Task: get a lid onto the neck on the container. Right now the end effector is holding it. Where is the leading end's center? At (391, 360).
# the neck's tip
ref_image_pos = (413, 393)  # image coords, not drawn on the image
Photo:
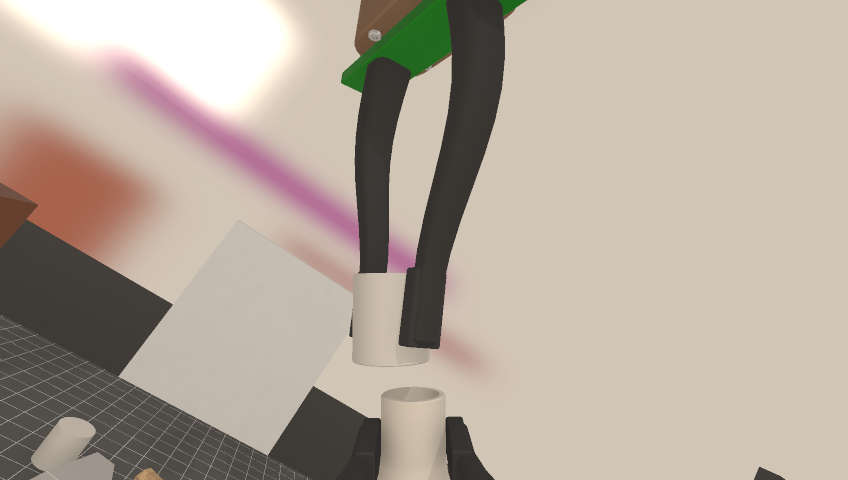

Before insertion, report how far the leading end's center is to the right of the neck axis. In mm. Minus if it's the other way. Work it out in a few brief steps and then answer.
Leading end at (391, 360), neck at (413, 393)
Gap along the axis ≈ 11.3 mm
Pushed straight on, it lands at (391, 397)
Its miss has a component of 21.9 px left
Scale that way ≈ 3.18 px/mm
Offset = 21.9 / 3.18 = 6.9 mm
=> -6.9
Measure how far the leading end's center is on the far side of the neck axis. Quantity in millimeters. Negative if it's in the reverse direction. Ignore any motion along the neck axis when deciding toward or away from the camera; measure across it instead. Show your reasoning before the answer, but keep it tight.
Leading end at (391, 360), neck at (413, 393)
Gap along the axis ≈ 11.3 mm
Pushed straight on, it lands at (391, 397)
Its miss has a component of 3.1 px to the near side
Scale that way ≈ 0.79 px/mm
Offset = 3.1 / 0.79 = 3.9 mm
=> -3.9
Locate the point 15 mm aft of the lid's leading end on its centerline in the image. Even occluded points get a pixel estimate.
(391, 311)
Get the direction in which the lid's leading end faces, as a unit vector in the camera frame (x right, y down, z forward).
[0.01, 0.99, -0.12]
